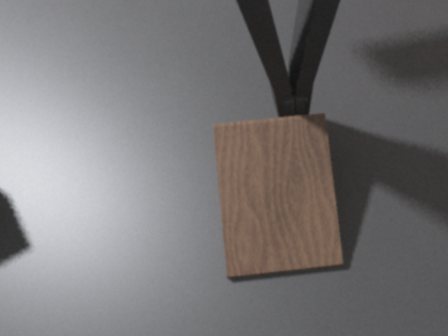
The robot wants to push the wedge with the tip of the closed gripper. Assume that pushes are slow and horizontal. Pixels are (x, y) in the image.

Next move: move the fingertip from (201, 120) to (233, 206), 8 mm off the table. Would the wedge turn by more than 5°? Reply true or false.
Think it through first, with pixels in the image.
In the image, it goes mostly down.
The center of mass is at (276, 182).
The push's line passes left of the center of mass.
Pushing down, left of the center of mass, turns it counterclockwise.
Answer: true
